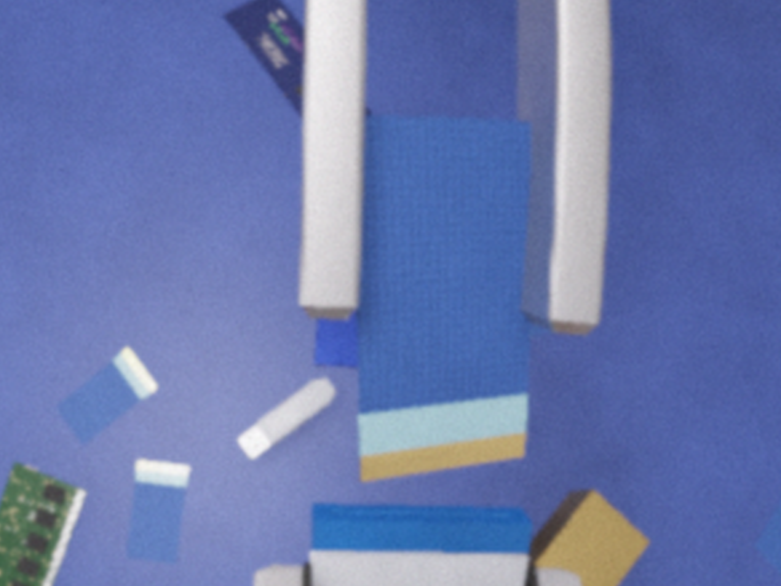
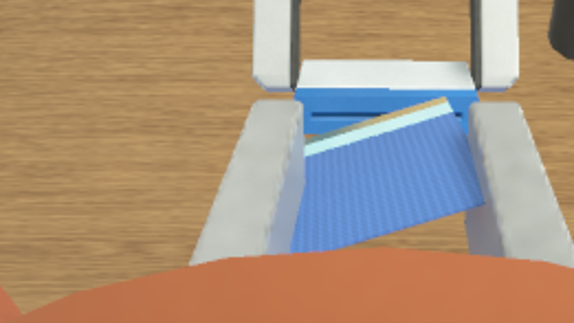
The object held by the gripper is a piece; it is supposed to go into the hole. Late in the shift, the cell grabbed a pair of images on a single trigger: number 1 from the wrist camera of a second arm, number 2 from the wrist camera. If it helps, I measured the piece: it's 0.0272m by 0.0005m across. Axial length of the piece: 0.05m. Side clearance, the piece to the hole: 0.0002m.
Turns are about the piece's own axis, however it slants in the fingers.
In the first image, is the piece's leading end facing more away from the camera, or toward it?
Away
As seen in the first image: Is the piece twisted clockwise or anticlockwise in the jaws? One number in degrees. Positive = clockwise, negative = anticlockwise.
-17
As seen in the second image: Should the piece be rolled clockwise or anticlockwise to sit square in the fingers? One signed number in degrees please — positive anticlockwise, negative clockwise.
-17
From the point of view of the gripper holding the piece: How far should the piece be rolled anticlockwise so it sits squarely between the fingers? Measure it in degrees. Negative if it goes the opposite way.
-17
